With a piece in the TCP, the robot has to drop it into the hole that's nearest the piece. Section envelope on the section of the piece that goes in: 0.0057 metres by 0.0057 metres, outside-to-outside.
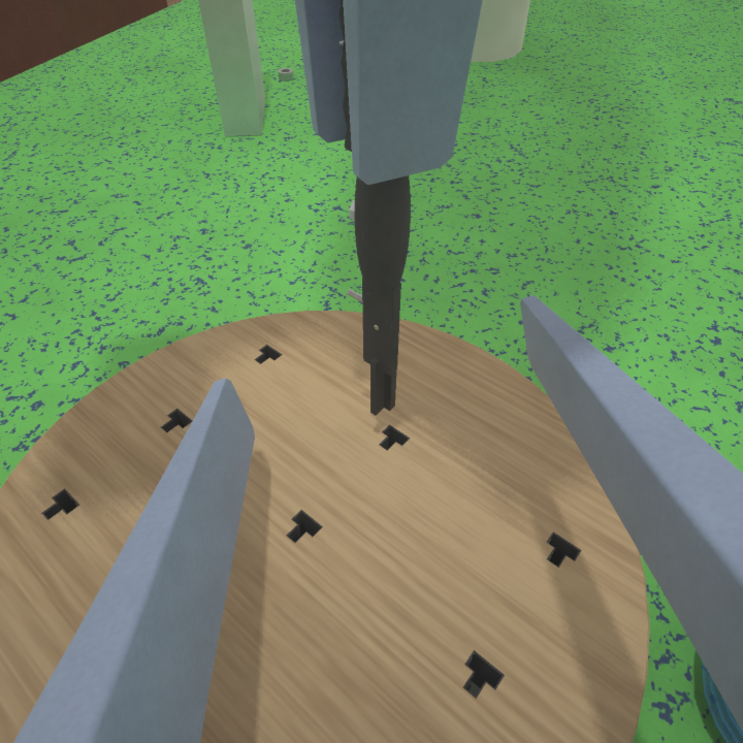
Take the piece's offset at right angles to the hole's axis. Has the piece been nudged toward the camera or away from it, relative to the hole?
Away from it
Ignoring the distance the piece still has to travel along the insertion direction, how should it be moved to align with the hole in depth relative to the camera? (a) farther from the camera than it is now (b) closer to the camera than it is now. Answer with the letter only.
b
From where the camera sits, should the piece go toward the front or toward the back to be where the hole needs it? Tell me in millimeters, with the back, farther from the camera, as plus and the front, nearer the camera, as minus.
-2.8 mm
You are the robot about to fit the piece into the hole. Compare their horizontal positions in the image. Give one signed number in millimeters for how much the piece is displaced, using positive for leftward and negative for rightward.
+3.3 mm
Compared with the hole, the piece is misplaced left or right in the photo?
Left
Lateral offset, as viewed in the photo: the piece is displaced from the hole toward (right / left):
Left
